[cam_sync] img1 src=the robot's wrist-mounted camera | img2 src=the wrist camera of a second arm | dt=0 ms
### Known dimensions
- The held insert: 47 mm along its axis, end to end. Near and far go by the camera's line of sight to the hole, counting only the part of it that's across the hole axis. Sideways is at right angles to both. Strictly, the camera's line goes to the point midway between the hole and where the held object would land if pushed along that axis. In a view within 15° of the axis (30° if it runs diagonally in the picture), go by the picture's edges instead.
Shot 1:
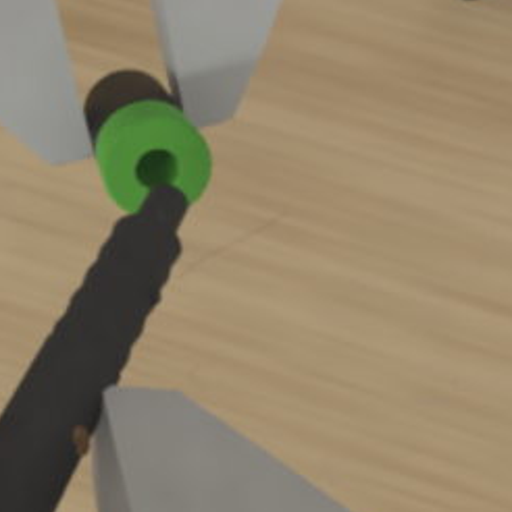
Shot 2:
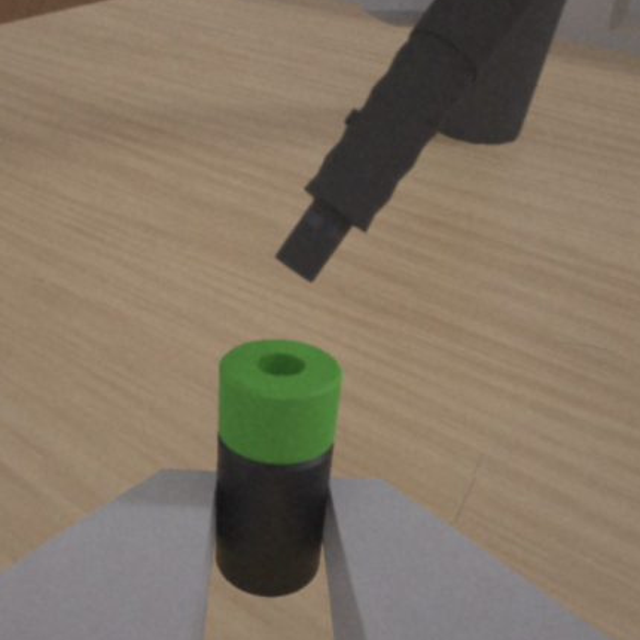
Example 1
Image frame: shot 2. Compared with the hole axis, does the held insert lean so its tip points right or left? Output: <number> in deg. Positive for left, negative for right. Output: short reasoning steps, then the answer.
Tip at (292, 270)
20 mm back along its center line: (431, 72)
If it were straight, that would be at (311, 15)
The difference has a component of 131.7 px right
At about 12.76 px/mm, that's 131.7 / 12.76 = 10.3 mm
Its back end leans asin(10.3 / 20) = 31° that way, so its tip points left
Final answer: 31
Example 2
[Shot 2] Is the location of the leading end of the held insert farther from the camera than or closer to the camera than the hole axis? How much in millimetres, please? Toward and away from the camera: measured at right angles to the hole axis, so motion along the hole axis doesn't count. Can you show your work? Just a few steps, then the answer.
Shot 2: tip at (292, 270), hole at (280, 363)
Shot 1: tip at (168, 199), hole at (157, 169)
Let g be the gap along the axis, d the offset away from shot 2's camera, and s the offset to the right in shot 2
s ≈ 0.5 mm
In shot 2 it looks 8.4 mm out along the axis: 0.89 g + 0.46 d = 8.4
In shot 1 it looks 3.1 mm out along the axis: 0.37 g + 0.89 d - 0.27 s = 3.1
Solving: g = 9.6 mm, d = -0.4 mm
Final answer: Closer, 0.4 mm
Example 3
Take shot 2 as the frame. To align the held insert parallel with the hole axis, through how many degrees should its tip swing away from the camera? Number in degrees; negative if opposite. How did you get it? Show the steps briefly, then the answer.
If it were straight, the held insert would be seen about 72° from end-on
It's seen about 88° from end-on
Its back end leans 88 - 72 = 16° farther from the camera, so its tip points closer to the camera
Final answer: 16
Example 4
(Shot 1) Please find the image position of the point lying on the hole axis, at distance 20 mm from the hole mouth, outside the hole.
(197, 245)
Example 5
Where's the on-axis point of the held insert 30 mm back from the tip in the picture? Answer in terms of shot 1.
(35, 444)
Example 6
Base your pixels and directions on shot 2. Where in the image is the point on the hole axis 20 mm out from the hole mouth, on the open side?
(295, 148)
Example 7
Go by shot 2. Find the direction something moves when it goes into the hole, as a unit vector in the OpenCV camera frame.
[-0.04, 0.91, 0.42]
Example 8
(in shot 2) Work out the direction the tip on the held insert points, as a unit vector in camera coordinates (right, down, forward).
[-0.57, 0.81, 0.17]
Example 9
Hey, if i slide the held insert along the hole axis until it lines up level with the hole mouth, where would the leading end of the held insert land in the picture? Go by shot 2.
(285, 365)
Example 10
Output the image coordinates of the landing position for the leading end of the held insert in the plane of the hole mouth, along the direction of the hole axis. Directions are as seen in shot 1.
(152, 167)
